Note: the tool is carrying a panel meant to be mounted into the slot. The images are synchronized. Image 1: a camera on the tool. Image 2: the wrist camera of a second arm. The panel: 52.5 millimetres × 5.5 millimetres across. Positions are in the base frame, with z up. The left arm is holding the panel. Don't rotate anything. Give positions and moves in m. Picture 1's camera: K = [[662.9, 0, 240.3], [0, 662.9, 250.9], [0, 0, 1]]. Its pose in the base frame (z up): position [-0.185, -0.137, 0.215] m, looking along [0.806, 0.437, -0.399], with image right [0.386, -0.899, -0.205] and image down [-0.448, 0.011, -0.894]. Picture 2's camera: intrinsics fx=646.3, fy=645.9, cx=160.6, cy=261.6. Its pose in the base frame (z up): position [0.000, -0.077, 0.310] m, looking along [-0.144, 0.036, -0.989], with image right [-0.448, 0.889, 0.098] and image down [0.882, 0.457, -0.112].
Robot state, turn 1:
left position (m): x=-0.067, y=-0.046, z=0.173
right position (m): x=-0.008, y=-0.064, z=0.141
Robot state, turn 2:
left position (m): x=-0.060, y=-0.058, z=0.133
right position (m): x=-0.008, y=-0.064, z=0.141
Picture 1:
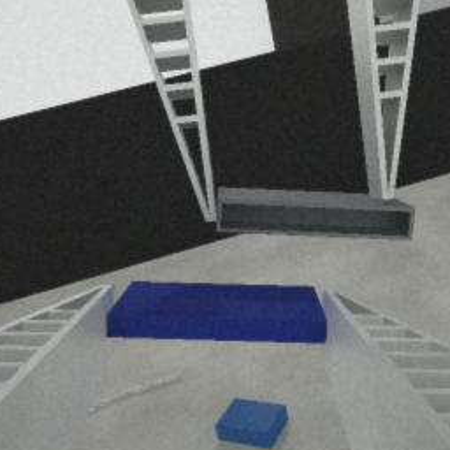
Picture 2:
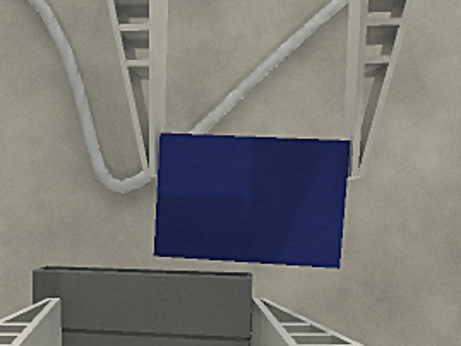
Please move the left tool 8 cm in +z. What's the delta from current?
x=0.000, y=0.000, z=0.080

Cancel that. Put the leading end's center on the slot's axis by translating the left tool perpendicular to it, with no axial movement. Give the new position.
x=-0.043, y=-0.084, z=0.148
